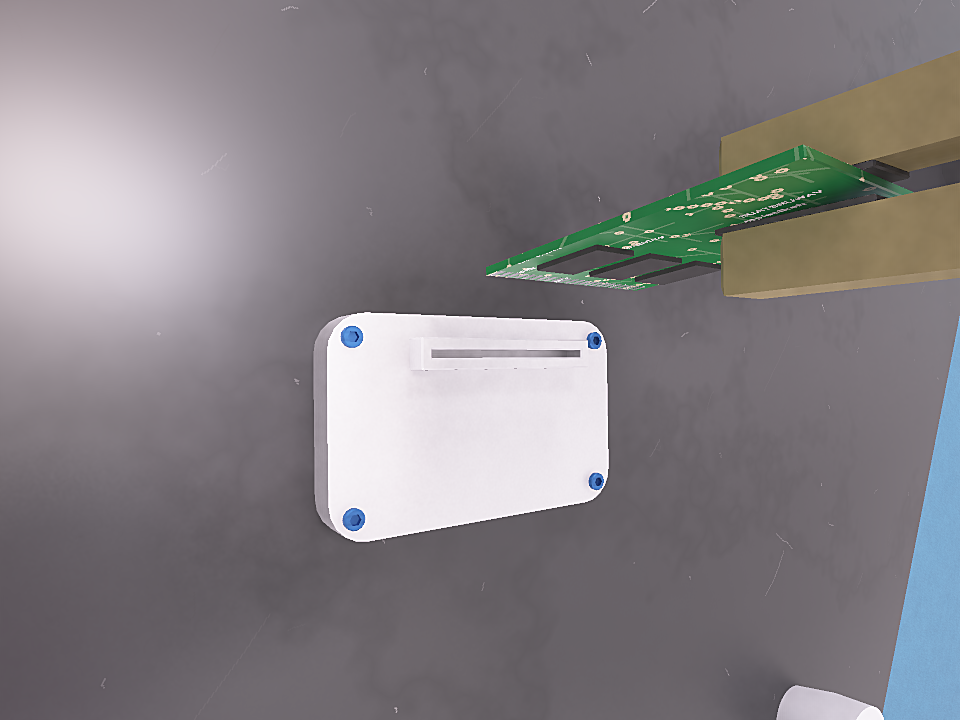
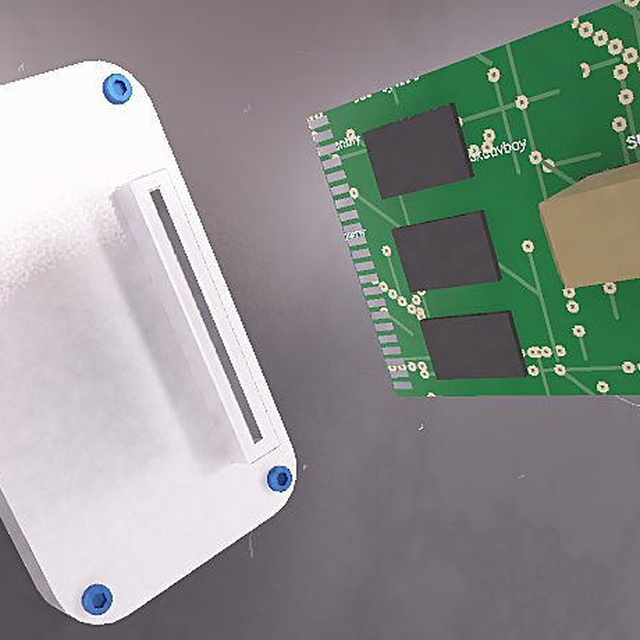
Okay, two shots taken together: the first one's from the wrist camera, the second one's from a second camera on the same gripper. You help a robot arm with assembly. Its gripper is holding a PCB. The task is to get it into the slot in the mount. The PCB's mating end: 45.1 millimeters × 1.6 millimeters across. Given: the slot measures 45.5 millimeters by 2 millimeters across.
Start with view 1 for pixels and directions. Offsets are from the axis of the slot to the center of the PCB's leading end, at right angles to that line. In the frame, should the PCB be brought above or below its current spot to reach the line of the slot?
Below
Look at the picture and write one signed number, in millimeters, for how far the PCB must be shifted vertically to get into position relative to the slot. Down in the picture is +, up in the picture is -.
+15.4 mm
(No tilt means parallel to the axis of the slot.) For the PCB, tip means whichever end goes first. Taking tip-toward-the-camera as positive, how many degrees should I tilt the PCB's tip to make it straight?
-4 degrees
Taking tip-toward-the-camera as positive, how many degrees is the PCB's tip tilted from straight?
4 degrees
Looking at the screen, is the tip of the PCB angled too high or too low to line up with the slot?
Too low
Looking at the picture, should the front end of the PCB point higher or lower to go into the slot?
higher
